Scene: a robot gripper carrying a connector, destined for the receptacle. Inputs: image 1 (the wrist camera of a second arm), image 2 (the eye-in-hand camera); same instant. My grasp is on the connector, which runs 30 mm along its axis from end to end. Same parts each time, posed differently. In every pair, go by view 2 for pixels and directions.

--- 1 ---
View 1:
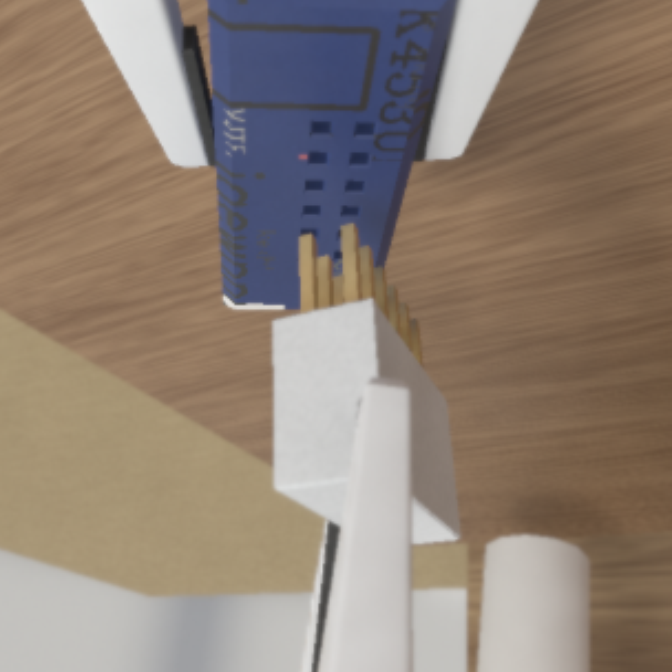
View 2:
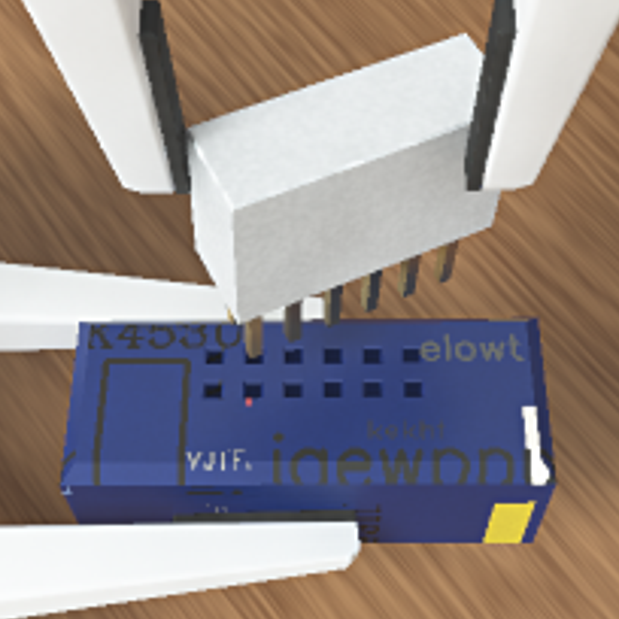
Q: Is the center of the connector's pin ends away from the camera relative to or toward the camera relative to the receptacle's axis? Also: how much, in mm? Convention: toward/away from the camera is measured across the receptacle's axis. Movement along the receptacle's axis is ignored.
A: away, 4 mm
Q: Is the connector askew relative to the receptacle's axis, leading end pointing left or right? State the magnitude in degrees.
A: left, 3°
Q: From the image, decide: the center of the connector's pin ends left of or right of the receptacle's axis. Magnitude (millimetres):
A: right, 3 mm
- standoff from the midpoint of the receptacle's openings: 11 mm

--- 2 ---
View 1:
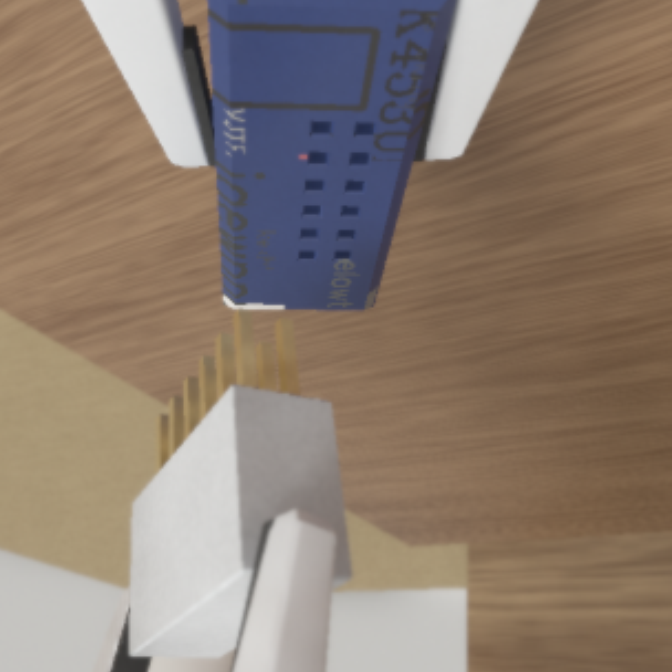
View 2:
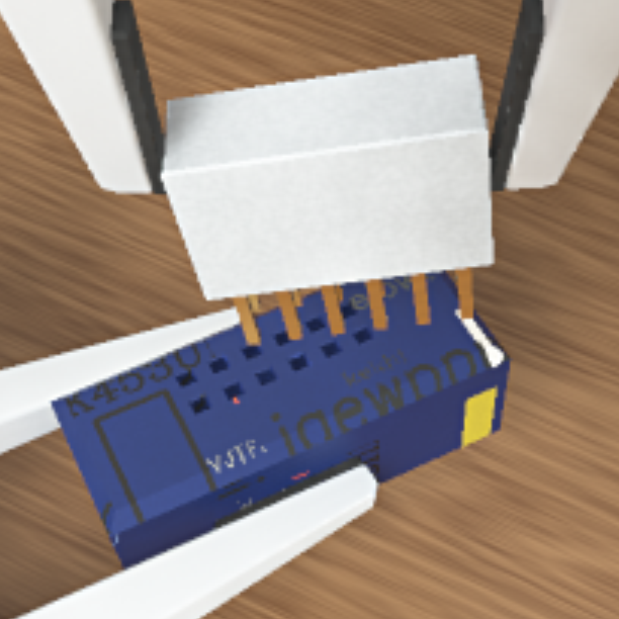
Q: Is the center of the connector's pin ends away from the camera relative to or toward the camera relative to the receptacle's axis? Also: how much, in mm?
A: toward, 11 mm
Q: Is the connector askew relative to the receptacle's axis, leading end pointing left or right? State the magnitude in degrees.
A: right, 6°
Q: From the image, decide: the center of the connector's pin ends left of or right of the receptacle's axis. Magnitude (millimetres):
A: right, 11 mm
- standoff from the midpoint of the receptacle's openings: 22 mm

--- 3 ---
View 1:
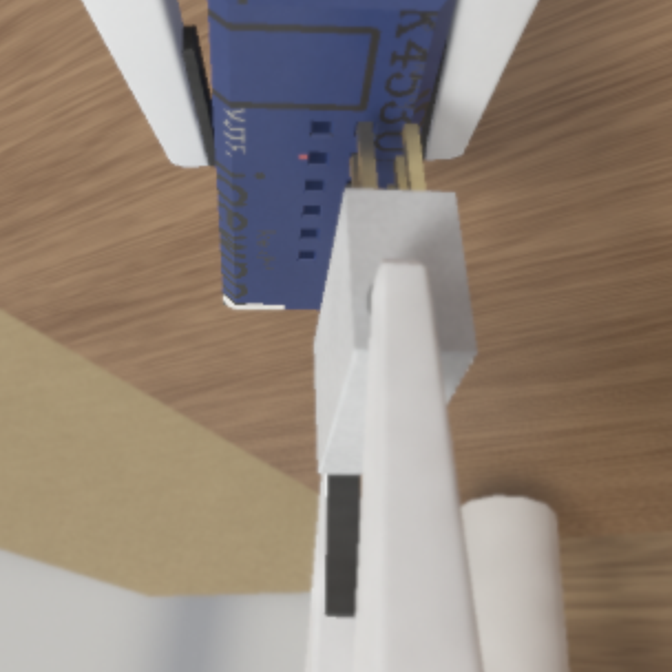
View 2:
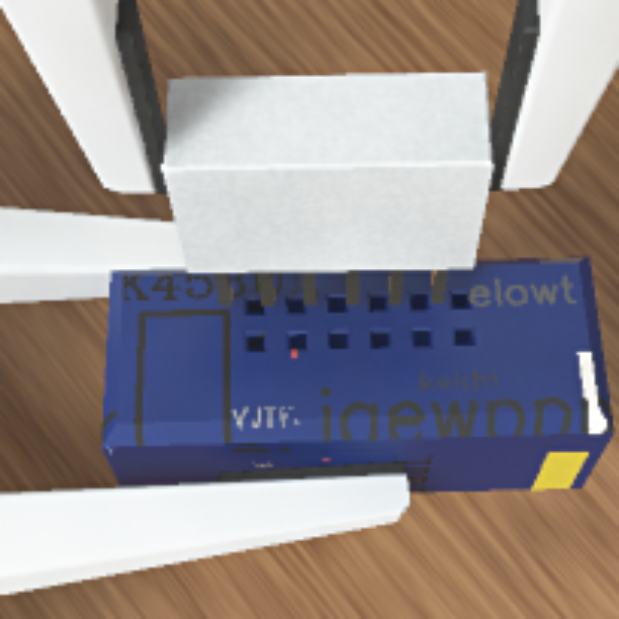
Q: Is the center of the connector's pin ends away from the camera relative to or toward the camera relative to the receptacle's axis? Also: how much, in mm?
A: away, 4 mm
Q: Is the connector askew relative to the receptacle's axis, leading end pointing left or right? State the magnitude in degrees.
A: right, 1°
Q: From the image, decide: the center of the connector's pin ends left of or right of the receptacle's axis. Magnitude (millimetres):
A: left, 4 mm
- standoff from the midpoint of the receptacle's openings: 3 mm

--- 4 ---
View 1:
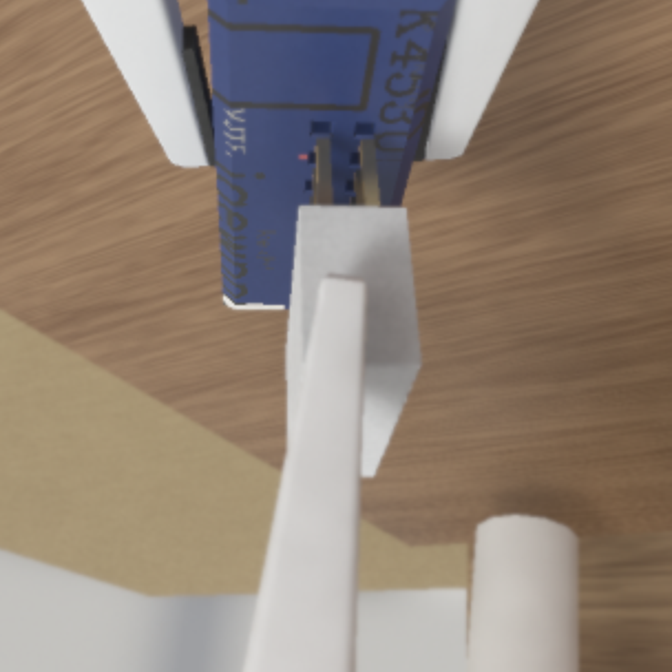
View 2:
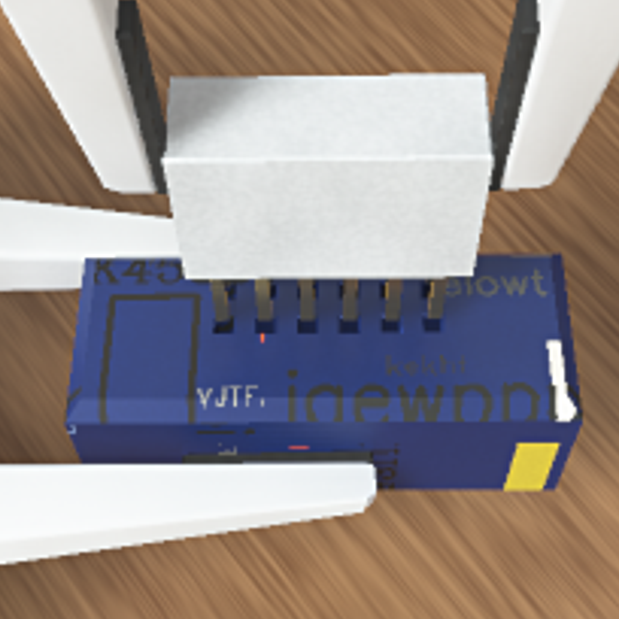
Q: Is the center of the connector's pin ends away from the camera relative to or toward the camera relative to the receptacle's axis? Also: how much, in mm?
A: 0 mm
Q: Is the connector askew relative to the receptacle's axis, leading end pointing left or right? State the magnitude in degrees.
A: 0°
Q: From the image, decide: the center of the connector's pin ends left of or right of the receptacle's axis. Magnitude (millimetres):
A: 0 mm
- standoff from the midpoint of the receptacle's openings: 2 mm

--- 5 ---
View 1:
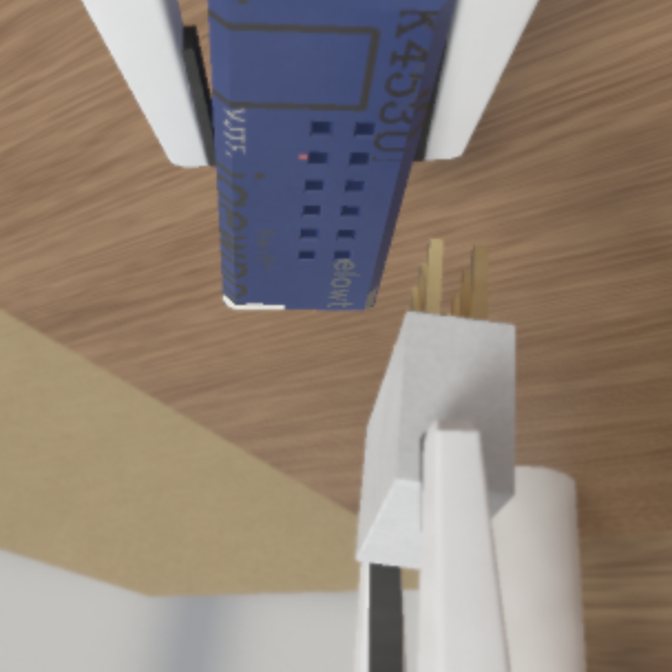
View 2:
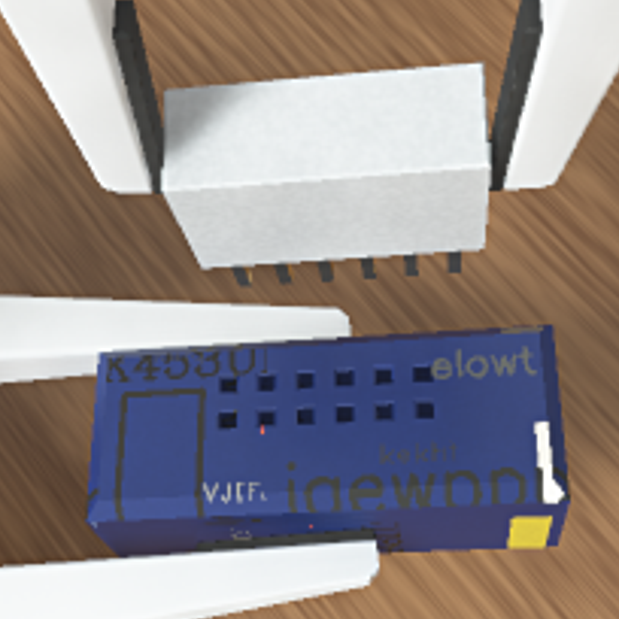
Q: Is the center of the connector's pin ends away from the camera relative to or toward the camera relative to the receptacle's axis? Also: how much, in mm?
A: away, 12 mm
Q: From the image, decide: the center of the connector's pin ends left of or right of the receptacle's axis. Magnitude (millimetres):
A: right, 6 mm
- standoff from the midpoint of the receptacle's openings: 13 mm

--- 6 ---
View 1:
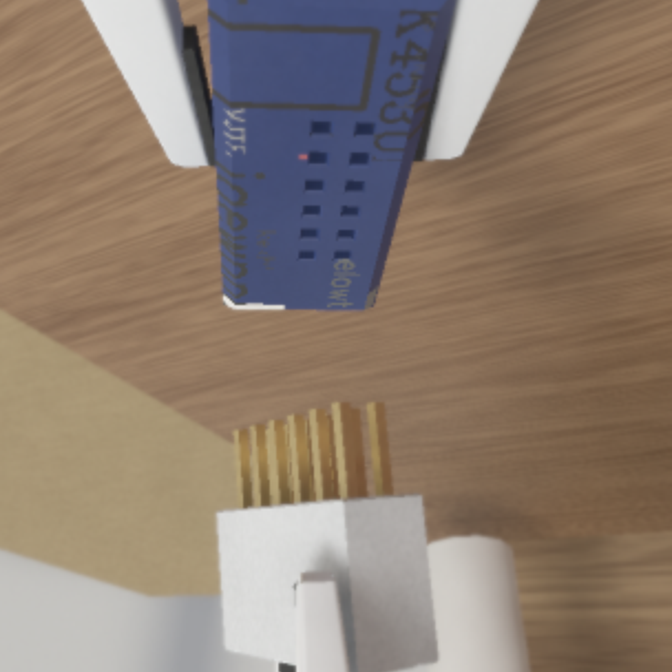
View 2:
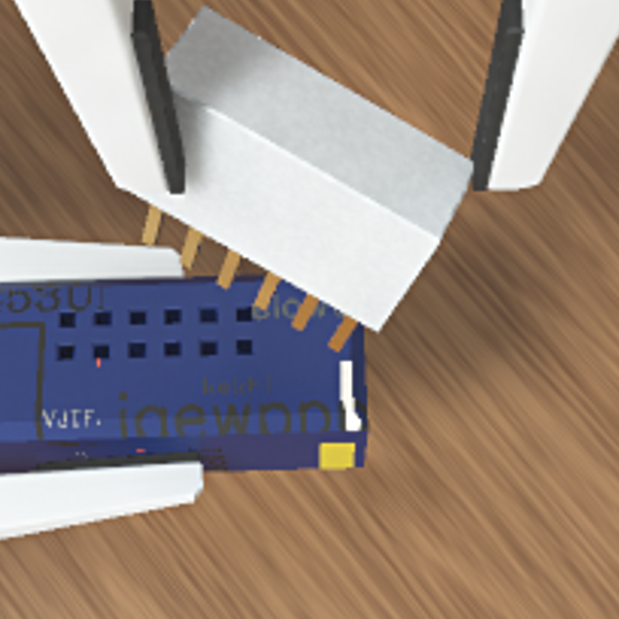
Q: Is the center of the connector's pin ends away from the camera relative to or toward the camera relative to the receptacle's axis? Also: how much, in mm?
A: toward, 7 mm
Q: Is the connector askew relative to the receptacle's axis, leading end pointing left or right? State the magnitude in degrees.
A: left, 17°
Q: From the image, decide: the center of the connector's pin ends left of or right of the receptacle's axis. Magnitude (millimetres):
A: right, 14 mm
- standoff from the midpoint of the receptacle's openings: 24 mm
